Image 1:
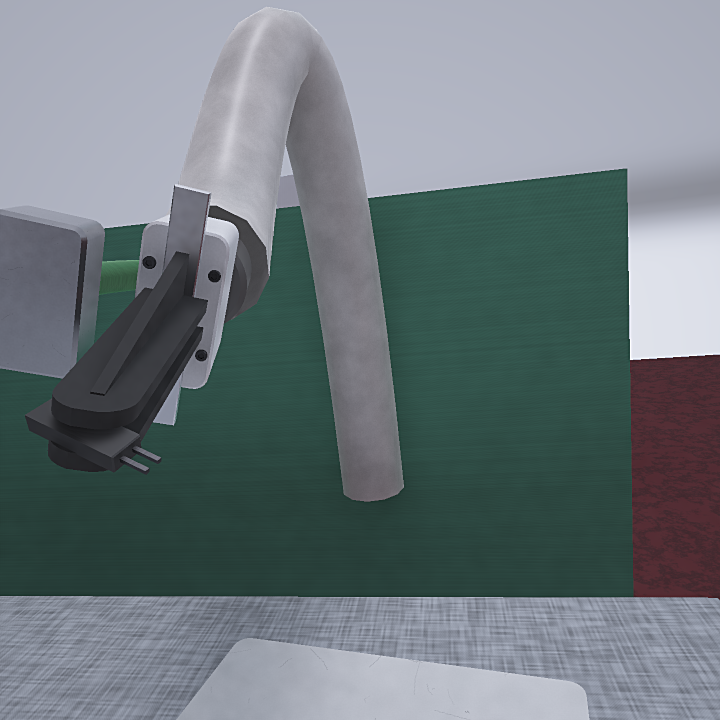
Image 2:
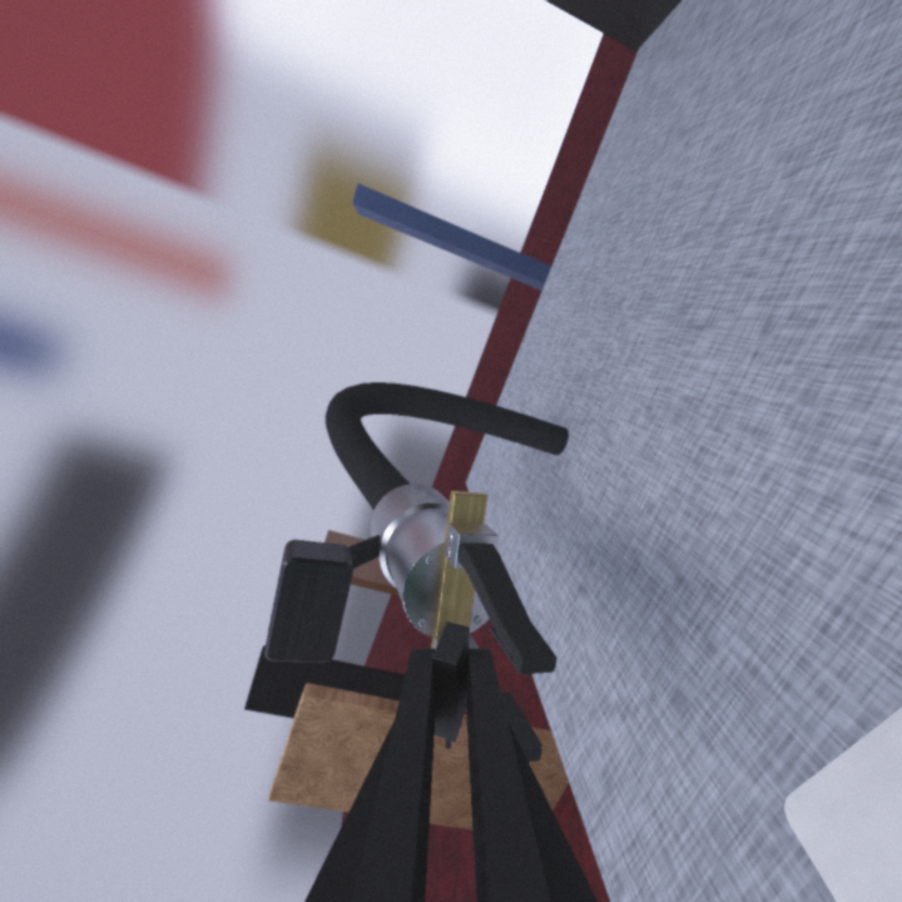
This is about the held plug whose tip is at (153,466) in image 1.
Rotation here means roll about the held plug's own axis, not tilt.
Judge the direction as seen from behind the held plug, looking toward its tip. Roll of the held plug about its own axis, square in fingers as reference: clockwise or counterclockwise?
Clockwise
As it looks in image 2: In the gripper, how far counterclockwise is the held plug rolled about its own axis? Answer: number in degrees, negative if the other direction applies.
-18
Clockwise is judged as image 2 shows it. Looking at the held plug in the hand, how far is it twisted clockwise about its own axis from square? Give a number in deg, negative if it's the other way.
18
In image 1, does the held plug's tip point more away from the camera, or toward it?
Toward
